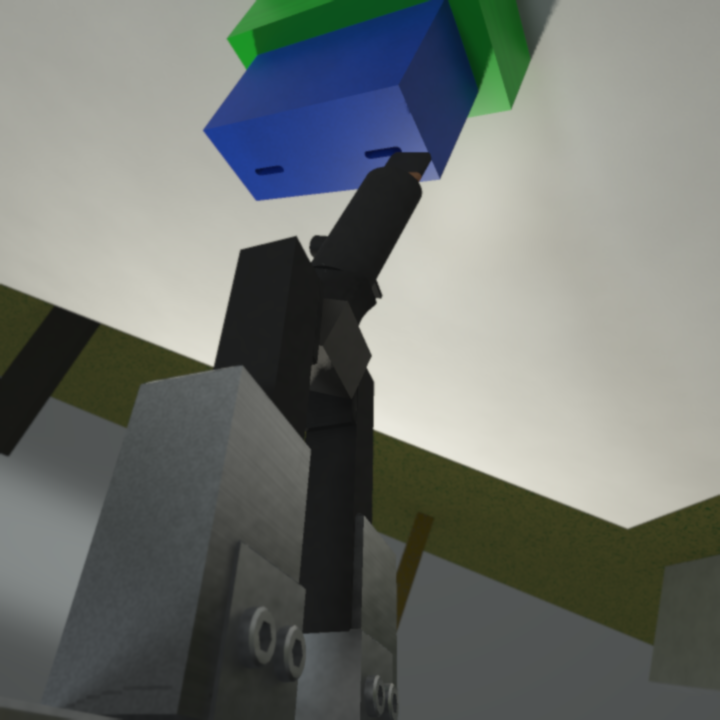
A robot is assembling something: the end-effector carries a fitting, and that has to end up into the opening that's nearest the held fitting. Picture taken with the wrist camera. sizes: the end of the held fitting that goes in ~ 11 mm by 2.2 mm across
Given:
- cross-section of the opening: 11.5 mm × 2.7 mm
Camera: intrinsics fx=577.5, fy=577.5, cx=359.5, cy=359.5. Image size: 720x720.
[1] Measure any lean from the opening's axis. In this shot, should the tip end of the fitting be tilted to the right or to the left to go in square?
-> It should be tilted to the left.
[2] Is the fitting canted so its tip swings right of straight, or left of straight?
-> Right
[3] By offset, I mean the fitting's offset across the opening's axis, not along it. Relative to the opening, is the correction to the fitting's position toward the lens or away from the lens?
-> Away from the lens
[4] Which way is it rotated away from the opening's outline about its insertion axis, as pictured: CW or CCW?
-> CW
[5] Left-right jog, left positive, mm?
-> 6.9 mm
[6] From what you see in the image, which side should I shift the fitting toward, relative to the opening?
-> The left
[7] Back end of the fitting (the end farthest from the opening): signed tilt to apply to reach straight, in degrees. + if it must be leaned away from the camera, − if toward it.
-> 3°
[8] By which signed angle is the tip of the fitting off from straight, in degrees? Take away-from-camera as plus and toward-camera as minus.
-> +3°
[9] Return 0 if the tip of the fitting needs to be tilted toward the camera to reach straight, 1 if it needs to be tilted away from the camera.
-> 0
